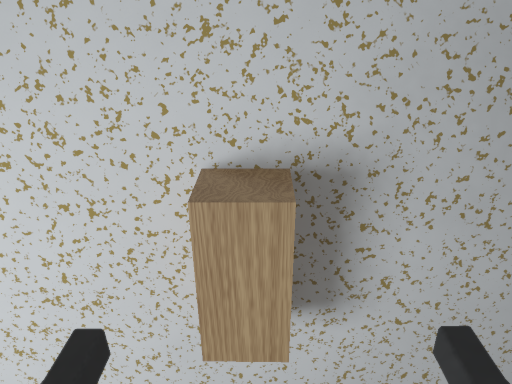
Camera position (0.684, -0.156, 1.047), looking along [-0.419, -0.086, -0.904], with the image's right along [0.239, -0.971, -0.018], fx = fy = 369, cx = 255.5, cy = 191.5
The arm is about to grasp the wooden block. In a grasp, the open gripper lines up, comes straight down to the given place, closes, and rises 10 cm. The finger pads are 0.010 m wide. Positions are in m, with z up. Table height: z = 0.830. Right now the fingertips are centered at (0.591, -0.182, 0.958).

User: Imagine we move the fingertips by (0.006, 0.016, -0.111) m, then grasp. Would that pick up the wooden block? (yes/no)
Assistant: yes
